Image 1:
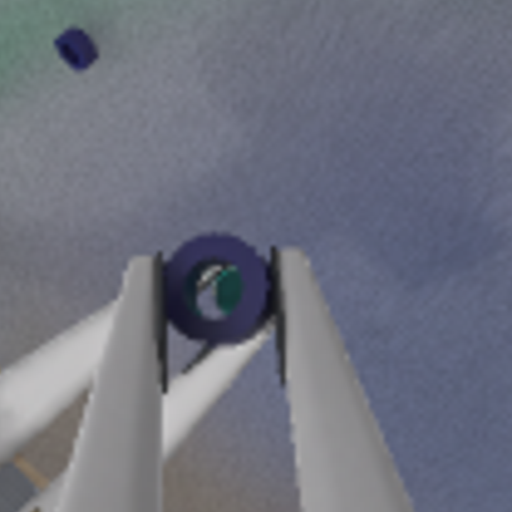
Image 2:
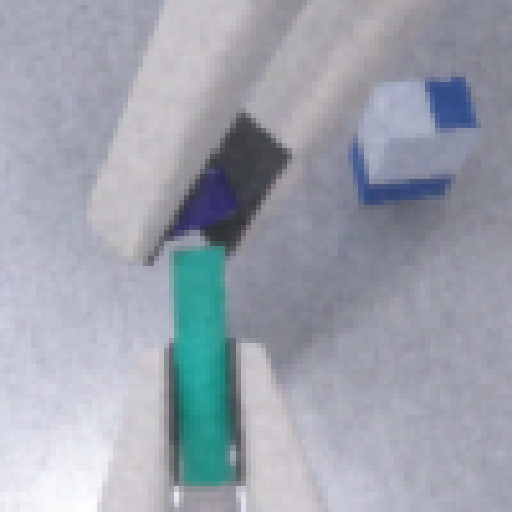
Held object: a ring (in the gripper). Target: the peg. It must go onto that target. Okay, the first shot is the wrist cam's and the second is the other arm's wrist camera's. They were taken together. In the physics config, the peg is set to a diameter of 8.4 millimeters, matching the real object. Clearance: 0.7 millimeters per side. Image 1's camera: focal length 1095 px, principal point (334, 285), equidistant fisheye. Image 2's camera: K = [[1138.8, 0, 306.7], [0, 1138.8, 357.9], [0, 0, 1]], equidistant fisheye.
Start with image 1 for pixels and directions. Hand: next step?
Tilt the ring's back end 16.8 degrees to the right and 10.2 degrees toward the bottom of the picture, pivoting on its leading end. Shift the ring 2 mm to the right. Then slide it straight on.
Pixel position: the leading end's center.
(224, 294)
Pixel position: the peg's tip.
(239, 294)
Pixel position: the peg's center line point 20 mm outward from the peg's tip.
(242, 299)
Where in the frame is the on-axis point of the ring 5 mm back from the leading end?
(215, 289)
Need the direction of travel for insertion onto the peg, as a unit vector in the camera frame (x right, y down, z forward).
[-0.11, -0.03, 0.99]
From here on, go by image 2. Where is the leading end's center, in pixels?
(184, 228)
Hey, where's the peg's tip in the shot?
(197, 247)
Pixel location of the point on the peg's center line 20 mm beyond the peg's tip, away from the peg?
(192, 117)
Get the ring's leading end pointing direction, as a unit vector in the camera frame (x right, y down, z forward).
[0.35, 0.90, 0.25]
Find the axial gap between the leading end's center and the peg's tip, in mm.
3 mm
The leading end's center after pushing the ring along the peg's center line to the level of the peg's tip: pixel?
(185, 248)
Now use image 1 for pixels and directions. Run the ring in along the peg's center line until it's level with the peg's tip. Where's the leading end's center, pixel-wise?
(224, 293)
